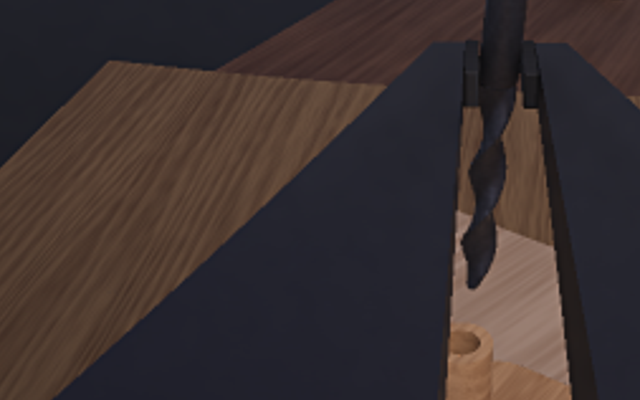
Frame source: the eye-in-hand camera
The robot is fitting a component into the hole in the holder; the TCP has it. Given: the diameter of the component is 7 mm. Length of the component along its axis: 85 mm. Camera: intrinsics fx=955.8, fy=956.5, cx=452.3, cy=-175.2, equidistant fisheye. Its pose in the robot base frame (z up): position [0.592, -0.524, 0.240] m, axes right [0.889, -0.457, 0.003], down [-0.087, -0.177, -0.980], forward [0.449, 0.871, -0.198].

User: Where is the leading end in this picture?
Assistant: (474, 278)
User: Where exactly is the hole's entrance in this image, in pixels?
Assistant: (461, 342)
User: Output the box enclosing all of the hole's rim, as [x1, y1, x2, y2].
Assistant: [441, 330, 480, 355]
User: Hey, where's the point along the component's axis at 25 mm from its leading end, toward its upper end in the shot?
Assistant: (486, 181)
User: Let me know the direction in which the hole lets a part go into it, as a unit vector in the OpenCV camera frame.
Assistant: [0.00, 0.98, 0.20]
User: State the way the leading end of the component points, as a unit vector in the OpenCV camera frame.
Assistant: [-0.07, 0.96, 0.28]
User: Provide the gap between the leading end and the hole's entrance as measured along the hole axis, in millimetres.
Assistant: 18
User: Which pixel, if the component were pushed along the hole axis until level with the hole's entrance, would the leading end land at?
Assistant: (473, 342)
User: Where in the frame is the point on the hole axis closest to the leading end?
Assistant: (461, 278)
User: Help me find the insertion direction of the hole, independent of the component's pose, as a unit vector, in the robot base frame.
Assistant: [0.00, 0.00, -1.00]
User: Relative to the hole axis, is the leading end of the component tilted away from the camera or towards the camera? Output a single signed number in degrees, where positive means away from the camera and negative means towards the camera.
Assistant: 5
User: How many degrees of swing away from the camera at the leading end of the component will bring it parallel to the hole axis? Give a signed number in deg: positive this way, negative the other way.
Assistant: -5
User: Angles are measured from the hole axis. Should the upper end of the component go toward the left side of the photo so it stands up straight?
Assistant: Yes
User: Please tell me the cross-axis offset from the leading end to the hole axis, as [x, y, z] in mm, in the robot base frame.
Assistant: [-2.3, 1.1, 0.0]
